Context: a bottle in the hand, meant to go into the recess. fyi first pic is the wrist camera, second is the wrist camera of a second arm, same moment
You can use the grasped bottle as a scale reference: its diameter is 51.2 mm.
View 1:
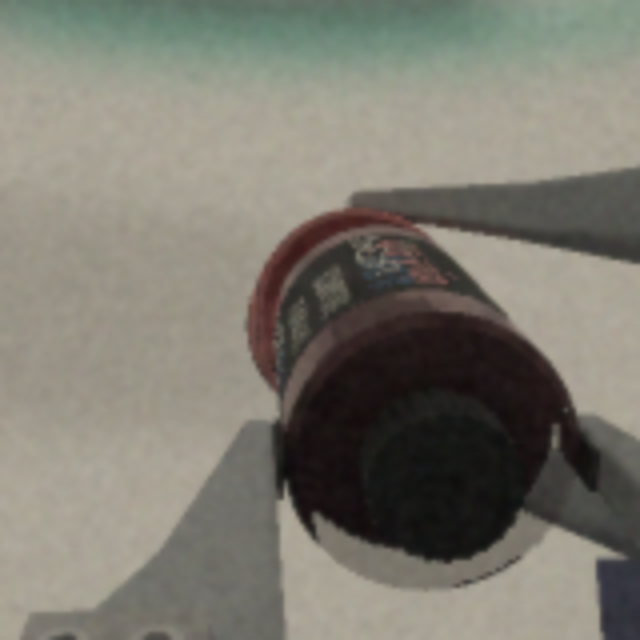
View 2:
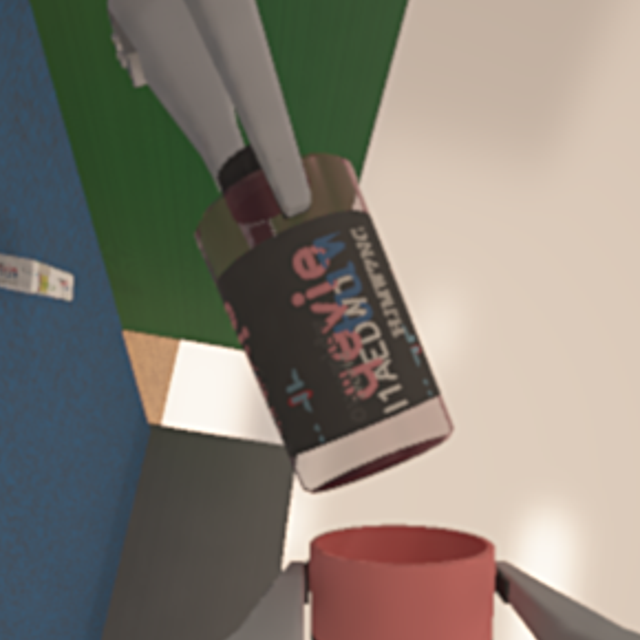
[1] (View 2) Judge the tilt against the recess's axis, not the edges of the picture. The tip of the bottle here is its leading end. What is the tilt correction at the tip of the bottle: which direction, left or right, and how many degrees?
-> Left, 22°
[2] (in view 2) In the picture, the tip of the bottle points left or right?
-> right
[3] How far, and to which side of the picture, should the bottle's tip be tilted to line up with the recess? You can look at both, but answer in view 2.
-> 22° to the left
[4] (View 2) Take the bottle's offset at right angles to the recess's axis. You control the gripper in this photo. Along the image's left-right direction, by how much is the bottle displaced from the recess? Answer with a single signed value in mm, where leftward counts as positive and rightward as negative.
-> +6.6 mm
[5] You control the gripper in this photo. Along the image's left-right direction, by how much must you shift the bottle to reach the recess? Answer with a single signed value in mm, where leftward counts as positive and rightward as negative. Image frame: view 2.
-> -6.6 mm
